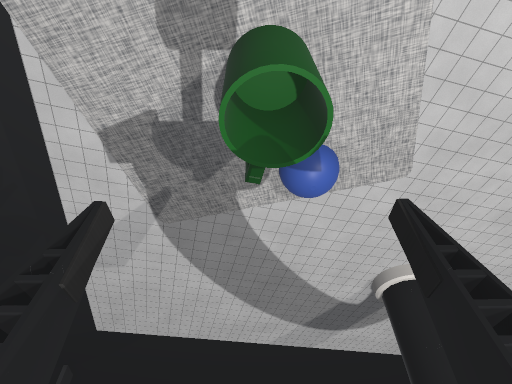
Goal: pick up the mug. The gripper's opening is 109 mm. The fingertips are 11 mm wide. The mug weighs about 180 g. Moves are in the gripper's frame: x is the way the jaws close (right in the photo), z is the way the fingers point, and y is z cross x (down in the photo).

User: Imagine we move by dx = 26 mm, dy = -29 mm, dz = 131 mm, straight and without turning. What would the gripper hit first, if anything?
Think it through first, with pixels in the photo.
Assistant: Path of the gripper's tip: [252, 209] to [289, 33]
Height above the table: 165 mm to 33 mm
Nothing is in the way.
Answer: Nothing

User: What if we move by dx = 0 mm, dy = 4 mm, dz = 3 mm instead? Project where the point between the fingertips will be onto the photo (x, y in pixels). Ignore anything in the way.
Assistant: [252, 211]

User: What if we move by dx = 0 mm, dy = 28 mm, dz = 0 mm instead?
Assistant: [252, 253]

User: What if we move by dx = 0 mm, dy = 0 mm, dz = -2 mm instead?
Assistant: [252, 213]

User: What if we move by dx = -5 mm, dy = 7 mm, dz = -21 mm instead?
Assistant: [237, 265]
